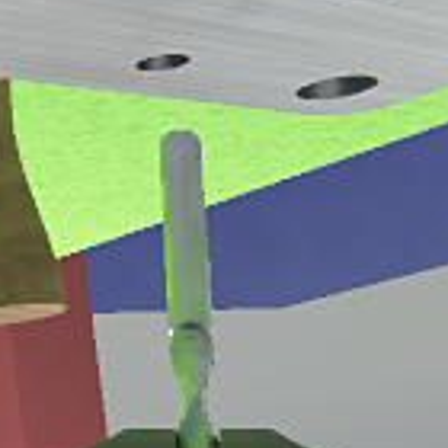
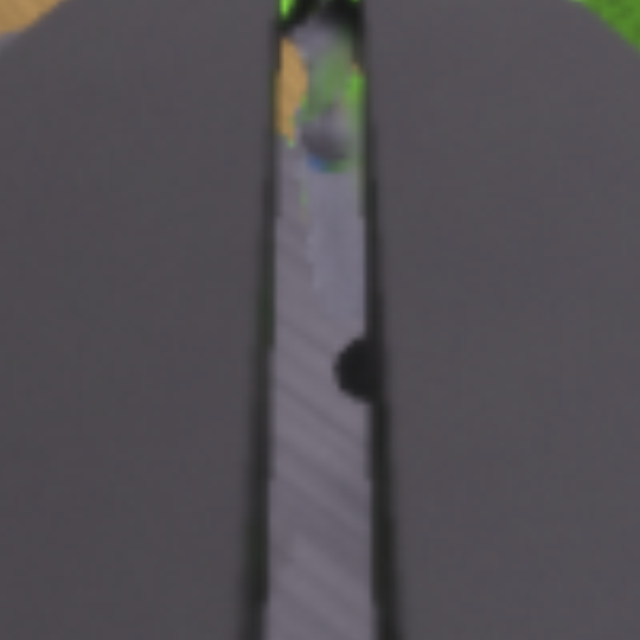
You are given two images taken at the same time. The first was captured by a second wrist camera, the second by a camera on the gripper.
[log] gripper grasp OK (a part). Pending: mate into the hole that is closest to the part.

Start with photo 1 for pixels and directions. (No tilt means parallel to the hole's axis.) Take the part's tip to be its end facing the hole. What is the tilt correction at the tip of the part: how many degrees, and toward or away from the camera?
19° toward the camera
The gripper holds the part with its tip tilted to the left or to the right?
The tip is tilted to the right.
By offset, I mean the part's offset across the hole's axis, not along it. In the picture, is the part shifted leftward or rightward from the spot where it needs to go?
It's shifted rightward.
